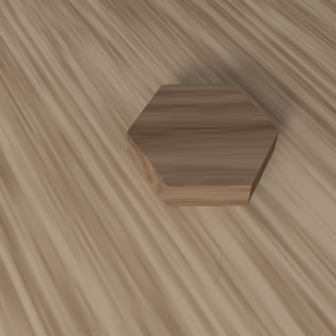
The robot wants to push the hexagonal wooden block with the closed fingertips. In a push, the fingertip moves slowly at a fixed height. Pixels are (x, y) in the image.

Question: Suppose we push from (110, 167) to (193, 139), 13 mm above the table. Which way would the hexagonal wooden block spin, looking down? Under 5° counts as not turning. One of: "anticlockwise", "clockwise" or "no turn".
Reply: no turn
